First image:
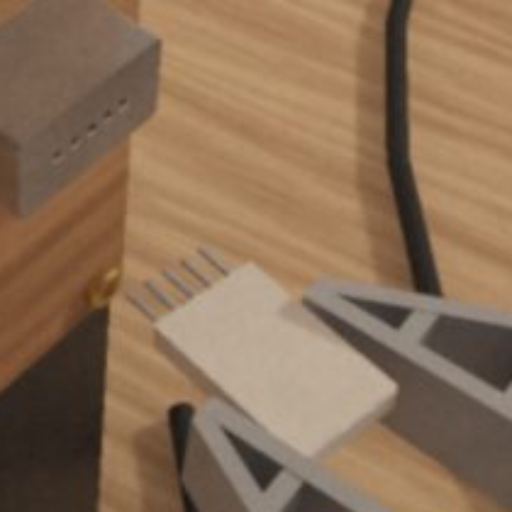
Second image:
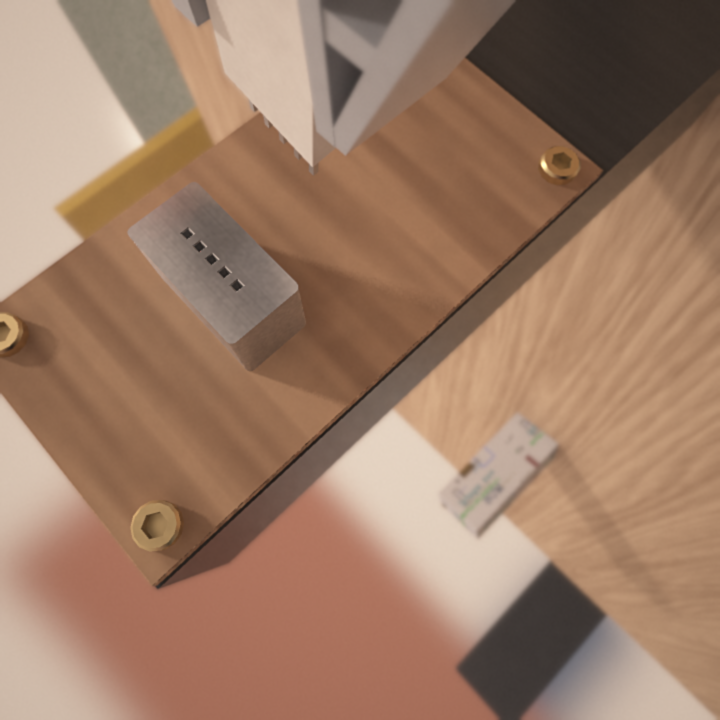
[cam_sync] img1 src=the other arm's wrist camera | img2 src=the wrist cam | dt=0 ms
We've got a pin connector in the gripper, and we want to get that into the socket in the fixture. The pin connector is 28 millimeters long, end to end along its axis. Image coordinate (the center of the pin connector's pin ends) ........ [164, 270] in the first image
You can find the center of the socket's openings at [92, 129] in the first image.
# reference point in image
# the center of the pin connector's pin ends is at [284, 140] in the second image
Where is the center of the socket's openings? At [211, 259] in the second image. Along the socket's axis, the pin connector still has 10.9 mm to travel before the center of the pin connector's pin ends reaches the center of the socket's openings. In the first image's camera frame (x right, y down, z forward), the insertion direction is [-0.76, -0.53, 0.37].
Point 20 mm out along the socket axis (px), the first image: [243, 229]
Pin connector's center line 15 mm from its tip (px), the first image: [259, 354]
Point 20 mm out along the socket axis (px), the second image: [160, 162]
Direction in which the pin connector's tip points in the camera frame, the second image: [-0.09, 0.12, 0.99]
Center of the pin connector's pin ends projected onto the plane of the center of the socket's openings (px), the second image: [293, 194]
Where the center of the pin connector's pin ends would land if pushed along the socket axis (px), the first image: [89, 217]
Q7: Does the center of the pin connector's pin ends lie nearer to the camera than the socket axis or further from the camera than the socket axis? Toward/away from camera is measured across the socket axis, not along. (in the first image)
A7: Further
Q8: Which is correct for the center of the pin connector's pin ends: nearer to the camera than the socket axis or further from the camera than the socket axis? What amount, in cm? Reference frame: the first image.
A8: Further, 1.18 cm
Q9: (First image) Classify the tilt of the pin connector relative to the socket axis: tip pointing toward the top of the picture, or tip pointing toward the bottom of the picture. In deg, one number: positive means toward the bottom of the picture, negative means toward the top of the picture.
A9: -5.7
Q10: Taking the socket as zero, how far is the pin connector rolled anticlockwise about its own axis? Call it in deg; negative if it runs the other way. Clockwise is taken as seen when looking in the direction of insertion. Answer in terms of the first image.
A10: 0.0
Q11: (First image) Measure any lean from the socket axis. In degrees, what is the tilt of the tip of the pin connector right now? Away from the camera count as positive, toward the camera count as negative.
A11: +8.5°
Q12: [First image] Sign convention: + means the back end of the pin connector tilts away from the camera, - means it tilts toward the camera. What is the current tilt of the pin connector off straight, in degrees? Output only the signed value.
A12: -8.5
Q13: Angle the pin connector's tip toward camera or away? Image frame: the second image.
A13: toward
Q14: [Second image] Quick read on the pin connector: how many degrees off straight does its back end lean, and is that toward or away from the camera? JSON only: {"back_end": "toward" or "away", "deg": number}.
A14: {"back_end": "toward", "deg": 10.2}
